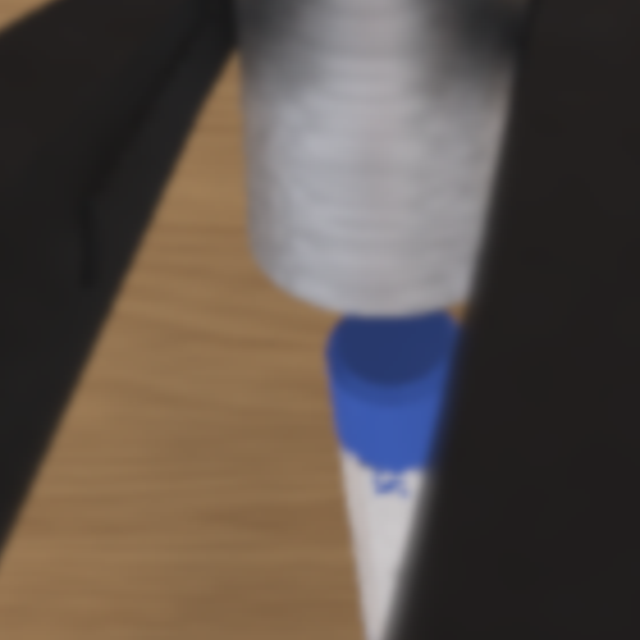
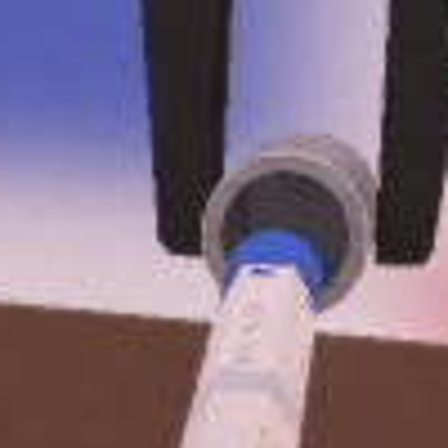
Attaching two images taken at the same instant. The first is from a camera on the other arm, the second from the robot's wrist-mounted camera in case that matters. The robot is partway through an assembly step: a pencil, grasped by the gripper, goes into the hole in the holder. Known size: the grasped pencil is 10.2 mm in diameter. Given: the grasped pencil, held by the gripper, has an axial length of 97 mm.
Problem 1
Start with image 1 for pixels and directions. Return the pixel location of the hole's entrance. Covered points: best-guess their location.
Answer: (386, 230)
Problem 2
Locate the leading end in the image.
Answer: (393, 340)
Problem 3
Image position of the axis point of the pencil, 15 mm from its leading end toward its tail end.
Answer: (406, 463)
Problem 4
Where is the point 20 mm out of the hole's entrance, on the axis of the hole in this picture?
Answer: (389, 450)
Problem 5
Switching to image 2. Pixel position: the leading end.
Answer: (274, 273)
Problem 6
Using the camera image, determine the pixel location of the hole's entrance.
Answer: (284, 237)
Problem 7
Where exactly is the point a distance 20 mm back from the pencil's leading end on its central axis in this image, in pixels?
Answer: (260, 343)
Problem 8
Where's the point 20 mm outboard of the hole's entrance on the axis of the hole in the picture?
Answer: (267, 261)
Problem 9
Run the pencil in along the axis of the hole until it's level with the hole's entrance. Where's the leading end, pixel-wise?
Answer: (284, 258)
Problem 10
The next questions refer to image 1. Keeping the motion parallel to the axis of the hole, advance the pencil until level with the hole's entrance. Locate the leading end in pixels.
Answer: (391, 209)
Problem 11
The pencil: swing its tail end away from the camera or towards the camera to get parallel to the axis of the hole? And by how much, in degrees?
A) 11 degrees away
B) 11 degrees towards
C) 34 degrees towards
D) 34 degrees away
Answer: B
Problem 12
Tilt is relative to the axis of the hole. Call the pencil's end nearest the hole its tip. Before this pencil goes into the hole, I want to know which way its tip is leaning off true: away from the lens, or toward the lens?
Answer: Toward the lens
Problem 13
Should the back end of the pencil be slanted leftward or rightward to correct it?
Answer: It should be slanted leftward.
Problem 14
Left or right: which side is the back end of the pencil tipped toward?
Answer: Right
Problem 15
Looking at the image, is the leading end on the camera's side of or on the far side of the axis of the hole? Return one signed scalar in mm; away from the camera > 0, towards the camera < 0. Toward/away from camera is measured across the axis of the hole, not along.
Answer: 2.4
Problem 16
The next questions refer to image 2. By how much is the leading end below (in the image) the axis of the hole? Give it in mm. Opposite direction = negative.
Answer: 2.4
